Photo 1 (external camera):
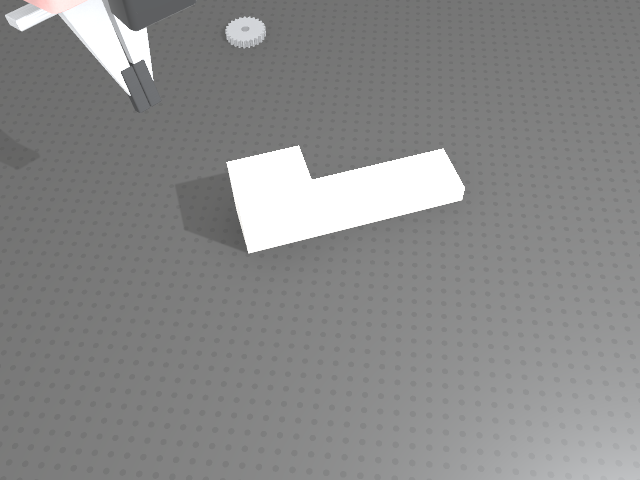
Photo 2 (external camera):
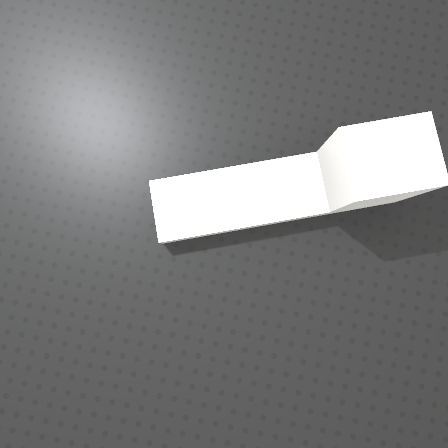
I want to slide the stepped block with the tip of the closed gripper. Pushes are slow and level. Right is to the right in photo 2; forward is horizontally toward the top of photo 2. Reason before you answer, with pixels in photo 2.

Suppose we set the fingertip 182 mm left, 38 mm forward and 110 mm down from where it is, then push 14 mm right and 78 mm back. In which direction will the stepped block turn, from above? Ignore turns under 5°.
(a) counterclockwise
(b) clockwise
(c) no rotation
Center of mass: [319, 180]
Path: [196, 140] to [216, 250]
Looking along the push, its line passes 75 mm right of the center of mass.
Pushing on the right turns it counterclockwise.
Answer: a
